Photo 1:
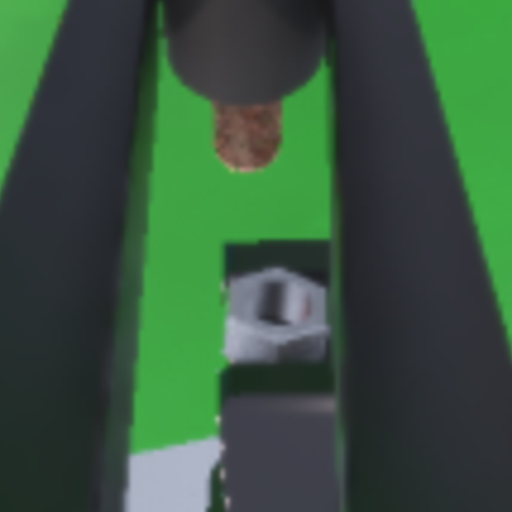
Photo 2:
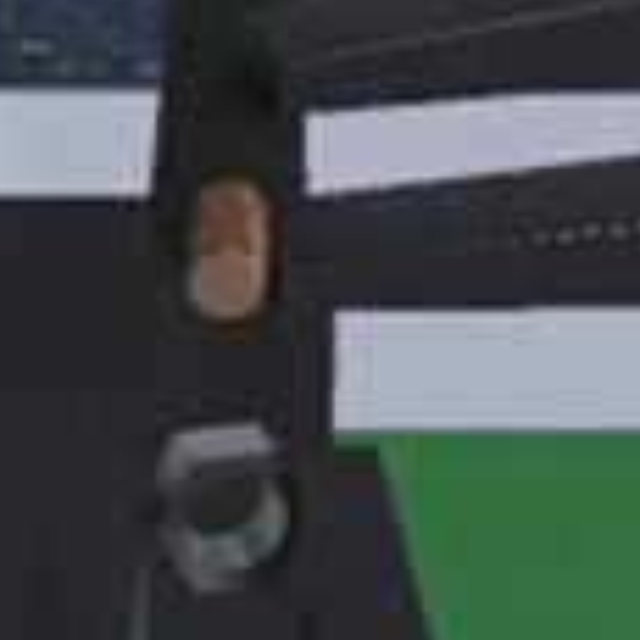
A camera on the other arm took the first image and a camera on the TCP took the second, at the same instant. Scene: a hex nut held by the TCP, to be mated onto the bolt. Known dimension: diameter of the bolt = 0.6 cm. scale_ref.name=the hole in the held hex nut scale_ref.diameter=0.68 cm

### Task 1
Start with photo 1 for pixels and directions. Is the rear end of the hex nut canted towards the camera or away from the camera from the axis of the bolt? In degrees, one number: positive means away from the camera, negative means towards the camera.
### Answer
-16
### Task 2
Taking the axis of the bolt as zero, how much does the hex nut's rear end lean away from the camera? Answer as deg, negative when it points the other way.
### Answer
-16
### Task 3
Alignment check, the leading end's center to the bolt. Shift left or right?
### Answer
left
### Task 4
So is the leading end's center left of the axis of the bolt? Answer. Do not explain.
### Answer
no
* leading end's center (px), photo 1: (278, 302)
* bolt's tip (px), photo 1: (247, 146)
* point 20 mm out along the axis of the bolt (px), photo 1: (250, 270)
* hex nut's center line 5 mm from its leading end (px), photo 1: (272, 339)
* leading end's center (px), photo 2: (217, 491)
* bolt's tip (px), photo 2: (225, 286)
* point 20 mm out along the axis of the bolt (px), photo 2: (221, 414)
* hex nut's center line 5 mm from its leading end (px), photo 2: (236, 521)
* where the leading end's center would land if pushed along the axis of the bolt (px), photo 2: (223, 316)
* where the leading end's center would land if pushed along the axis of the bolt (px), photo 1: (277, 144)
